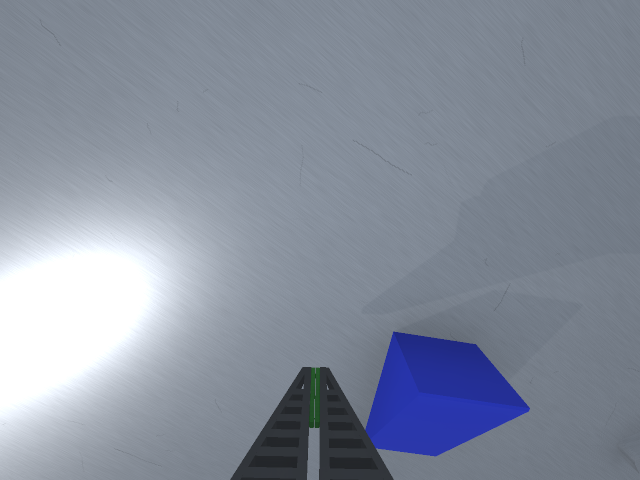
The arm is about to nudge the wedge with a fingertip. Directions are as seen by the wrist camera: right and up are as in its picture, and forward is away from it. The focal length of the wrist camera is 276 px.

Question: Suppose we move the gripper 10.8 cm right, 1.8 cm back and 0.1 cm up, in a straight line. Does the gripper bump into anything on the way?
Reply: Yes

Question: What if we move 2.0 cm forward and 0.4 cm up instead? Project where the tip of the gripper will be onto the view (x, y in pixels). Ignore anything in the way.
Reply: (316, 348)

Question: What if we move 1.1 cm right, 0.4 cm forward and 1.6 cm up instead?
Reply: (335, 337)

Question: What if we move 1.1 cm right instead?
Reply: (335, 370)
